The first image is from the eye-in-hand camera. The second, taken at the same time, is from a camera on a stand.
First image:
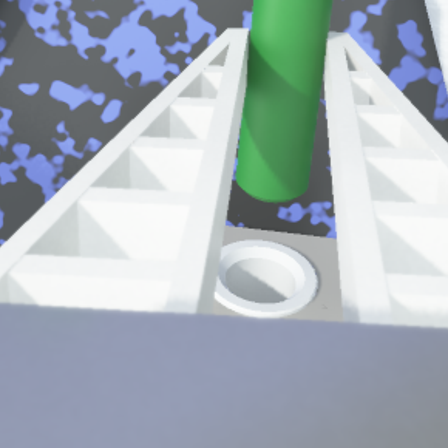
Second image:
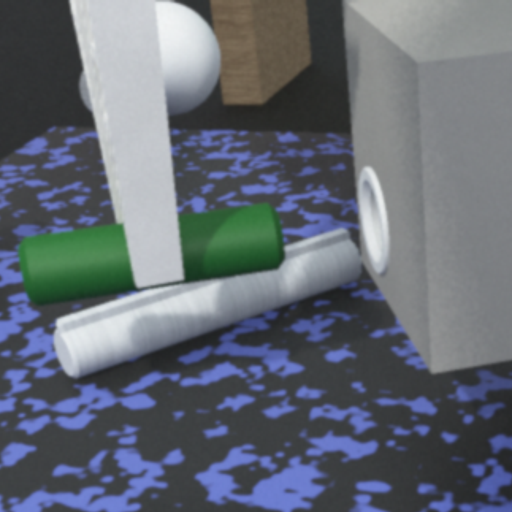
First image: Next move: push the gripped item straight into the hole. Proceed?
Yes. It's lined up and straight, so guide it straight in.
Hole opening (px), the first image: (261, 273)
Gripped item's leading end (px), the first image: (271, 186)
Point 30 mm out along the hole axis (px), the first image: (274, 163)
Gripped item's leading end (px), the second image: (279, 235)
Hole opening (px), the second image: (371, 221)
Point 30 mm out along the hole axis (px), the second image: (255, 238)
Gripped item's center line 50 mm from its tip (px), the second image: (77, 265)
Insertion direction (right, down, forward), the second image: [0.96, -0.17, 0.20]
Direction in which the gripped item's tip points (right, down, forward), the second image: [0.96, -0.17, 0.20]
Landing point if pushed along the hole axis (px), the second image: (371, 221)
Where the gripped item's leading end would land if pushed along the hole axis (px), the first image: (261, 273)
